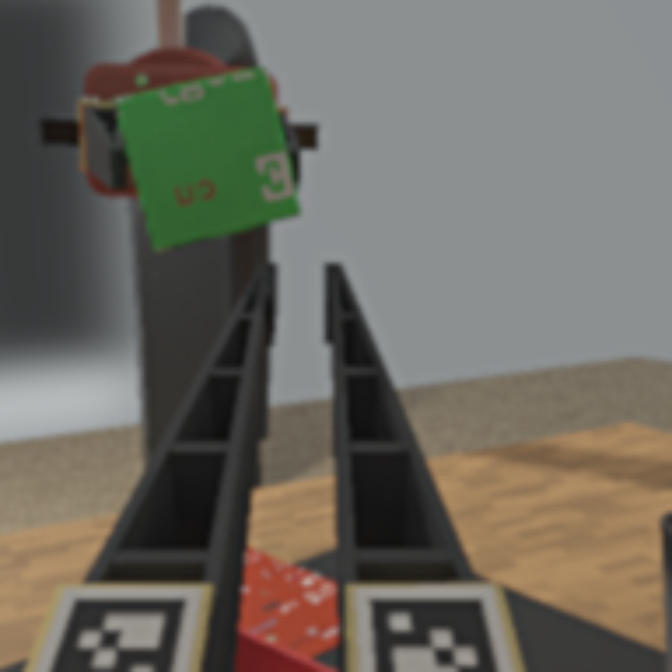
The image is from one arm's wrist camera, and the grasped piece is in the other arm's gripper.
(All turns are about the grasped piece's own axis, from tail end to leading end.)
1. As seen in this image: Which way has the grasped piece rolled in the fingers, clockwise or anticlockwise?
Anticlockwise
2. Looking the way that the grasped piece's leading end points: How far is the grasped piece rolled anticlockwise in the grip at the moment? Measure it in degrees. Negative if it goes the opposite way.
-14
